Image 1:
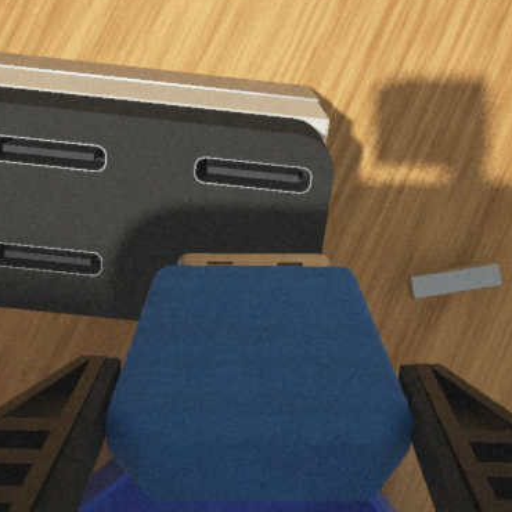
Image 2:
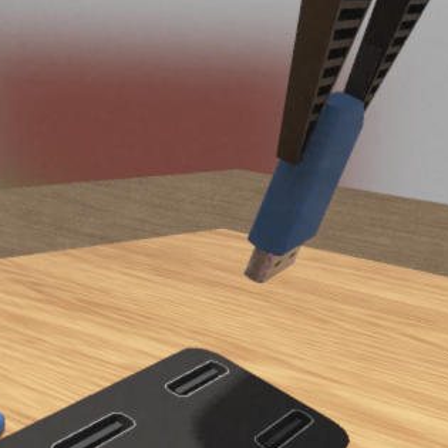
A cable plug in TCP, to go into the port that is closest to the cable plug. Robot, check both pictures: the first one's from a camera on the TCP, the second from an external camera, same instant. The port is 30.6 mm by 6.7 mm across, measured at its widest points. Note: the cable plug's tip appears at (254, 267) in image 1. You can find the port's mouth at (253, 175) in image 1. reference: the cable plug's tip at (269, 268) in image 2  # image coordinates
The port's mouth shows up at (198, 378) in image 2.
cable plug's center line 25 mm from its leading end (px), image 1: (256, 339)
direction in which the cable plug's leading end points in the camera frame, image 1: [-0.01, -0.28, 0.96]
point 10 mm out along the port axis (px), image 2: (209, 349)
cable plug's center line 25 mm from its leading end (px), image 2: (303, 188)
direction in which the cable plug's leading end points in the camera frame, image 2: [-0.38, 0.84, 0.37]
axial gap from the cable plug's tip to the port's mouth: 40.7 mm
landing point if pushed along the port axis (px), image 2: (220, 388)
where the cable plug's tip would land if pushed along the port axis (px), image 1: (255, 201)
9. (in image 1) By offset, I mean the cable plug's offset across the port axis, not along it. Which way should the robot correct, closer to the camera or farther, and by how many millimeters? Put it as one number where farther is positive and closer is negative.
-7.2 mm
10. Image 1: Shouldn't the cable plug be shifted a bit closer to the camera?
Yes
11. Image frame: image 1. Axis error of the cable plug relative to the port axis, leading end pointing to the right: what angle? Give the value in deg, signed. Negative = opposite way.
-1
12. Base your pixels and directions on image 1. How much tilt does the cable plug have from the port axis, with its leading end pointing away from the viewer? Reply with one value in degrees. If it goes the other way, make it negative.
0
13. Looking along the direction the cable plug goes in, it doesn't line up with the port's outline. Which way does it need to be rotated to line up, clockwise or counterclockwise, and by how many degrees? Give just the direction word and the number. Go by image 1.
clockwise 6
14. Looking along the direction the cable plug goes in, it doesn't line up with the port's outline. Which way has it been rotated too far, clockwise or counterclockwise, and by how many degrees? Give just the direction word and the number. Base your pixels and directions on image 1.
counterclockwise 6
